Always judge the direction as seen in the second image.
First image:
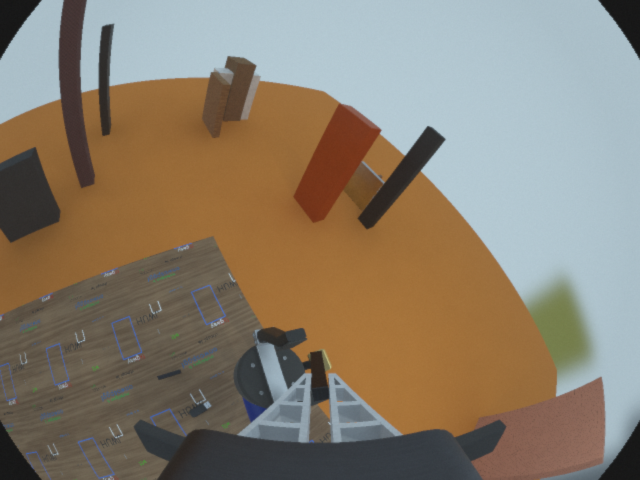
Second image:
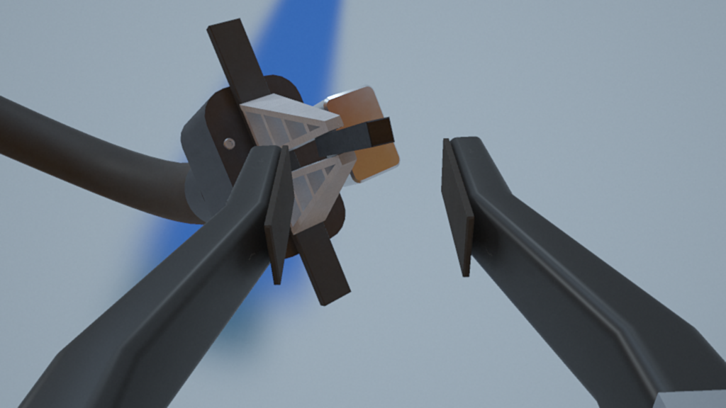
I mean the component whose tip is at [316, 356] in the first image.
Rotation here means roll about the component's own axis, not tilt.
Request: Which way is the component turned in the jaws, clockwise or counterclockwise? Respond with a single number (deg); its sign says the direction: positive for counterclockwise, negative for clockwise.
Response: -8.2
